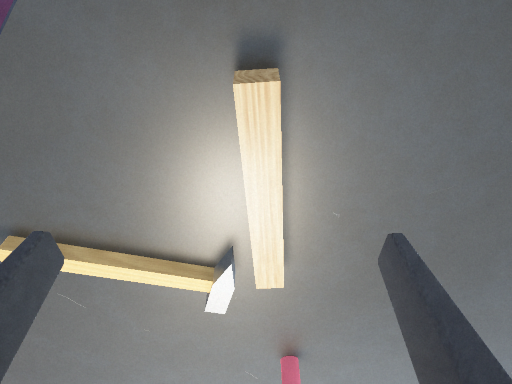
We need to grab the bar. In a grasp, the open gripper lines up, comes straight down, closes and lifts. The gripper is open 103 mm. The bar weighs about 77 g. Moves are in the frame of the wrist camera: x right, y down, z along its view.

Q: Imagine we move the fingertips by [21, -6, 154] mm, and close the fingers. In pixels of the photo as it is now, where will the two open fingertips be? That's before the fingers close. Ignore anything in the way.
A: [204, 205] and [332, 206]

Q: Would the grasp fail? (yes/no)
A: no

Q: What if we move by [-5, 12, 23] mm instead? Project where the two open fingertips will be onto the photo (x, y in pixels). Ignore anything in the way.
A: [81, 265] and [345, 266]

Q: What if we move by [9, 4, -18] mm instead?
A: [49, 273] and [446, 275]
